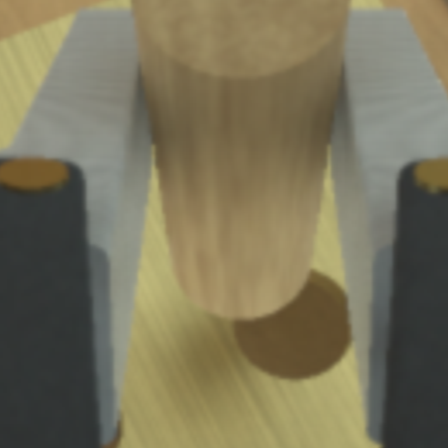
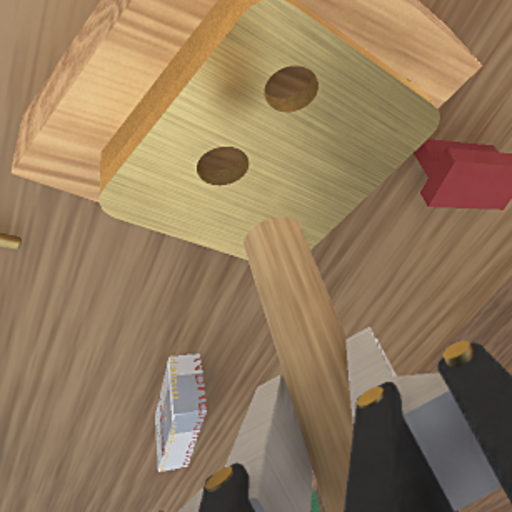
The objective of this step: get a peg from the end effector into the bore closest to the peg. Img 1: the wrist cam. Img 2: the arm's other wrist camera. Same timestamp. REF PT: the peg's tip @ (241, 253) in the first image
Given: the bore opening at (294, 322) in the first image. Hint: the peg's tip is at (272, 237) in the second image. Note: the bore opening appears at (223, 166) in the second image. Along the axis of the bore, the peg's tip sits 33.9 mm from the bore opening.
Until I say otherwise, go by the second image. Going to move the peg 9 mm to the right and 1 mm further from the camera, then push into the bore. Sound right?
Not yet. That move goes the wrong way. Swing the peg's tail end 4° to the left, pivoting on its tip. Move the peg 9 mm to the left and 1 mm further from the camera. Then slide it straight in.
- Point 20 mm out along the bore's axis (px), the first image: (308, 292)
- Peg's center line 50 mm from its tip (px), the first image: (241, 91)
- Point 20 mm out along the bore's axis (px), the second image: (233, 211)
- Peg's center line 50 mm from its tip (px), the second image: (336, 414)
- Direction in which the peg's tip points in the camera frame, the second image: [-0.34, -0.64, 0.69]
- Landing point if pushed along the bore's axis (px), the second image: (250, 157)
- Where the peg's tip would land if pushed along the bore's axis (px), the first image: (227, 310)
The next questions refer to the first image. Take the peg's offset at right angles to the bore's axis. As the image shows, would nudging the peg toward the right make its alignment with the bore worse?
No
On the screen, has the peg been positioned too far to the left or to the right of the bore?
It has been positioned too far to the left.
